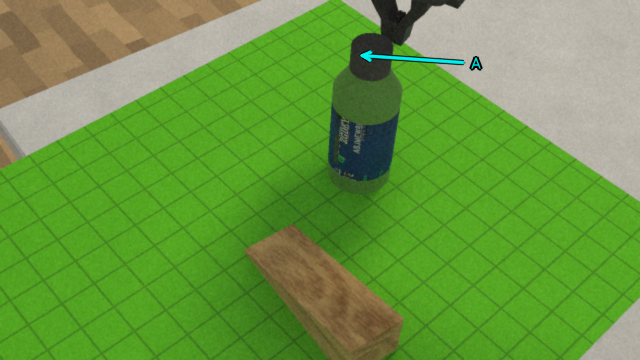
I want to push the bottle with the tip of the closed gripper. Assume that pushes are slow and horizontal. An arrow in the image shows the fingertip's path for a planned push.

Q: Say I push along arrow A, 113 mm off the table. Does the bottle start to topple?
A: Yes
